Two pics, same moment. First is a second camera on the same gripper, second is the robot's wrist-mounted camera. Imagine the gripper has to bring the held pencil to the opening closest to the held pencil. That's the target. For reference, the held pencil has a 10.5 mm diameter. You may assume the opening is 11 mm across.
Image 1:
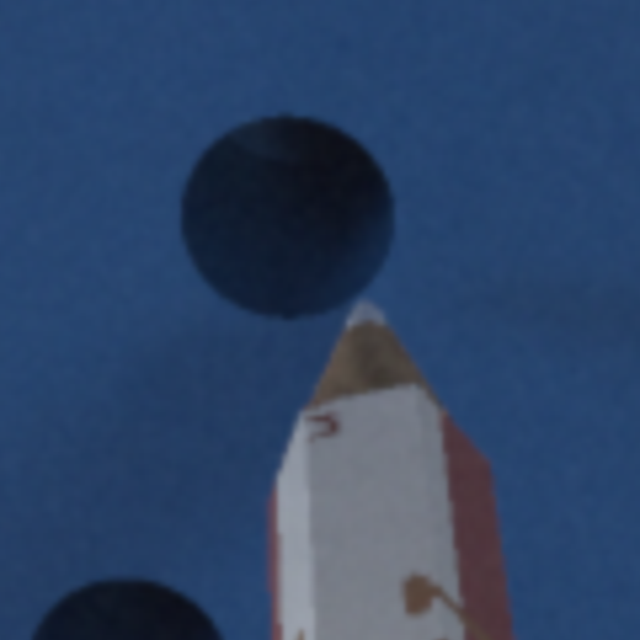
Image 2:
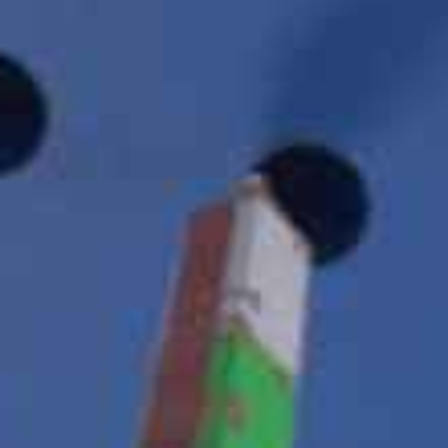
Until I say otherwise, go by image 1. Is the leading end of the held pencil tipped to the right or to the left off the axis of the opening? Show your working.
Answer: Leading end at (365, 310)
30 mm back along its center line: (386, 579)
If it were straight, that would be at (360, 579)
The difference has a component of 26.1 px to the right
At about 22.49 px/mm, that's 26.1 / 22.49 = 1.2 mm
Its back end leans asin(1.2 / 30) = 2° that way, so its leading end points to the left
So: Left
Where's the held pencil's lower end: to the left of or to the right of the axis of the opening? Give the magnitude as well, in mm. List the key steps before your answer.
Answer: Leading end at (365, 310), opening at (287, 218)
Gap along the axis ≈ 3.4 mm
Pushed straight in, it lands at (365, 283)
Its miss has a component of 80.6 px to the right
Scale that way ≈ 19.49 px/mm
Offset = 80.6 / 19.49 = 4.1 mm
So: 4.1 mm right
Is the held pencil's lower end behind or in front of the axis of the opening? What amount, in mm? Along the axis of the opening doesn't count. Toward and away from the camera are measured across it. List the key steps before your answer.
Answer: Image 1: leading end at (365, 310), opening at (287, 218)
Image 2: leading end at (254, 180), opening at (305, 207)
Let g be the gap along the axis, d the offset away from image 1's camera, and s the offset to the right in image 1
s ≈ 4.1 mm
In image 1 it looks 4.3 mm out along the axis: 0.37 g + 0.93 d - 0.02 s = 4.3
In image 2 it looks -2.1 mm out along the axis: 0.31 g - 0.95 d - 0.01 s = -2.1
Solving: g = 3.5 mm, d = 3.3 mm
So: 3.3 mm behind
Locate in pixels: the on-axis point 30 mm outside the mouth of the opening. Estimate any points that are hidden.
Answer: (271, 474)
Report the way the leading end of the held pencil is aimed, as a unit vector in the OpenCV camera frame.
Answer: [-0.04, -0.55, 0.84]
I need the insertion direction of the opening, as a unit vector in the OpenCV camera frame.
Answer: [0.00, -0.55, 0.84]
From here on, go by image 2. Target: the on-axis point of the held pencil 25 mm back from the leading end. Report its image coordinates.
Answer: (238, 283)
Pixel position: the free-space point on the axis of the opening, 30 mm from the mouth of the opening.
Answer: (308, 332)
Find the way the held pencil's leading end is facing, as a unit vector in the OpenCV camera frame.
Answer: [-0.06, -0.50, 0.86]
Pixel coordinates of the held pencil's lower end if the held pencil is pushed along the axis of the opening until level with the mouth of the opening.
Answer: (254, 168)
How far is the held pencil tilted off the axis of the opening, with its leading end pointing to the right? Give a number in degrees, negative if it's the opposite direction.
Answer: +2
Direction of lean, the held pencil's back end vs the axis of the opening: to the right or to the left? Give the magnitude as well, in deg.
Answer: 2° left
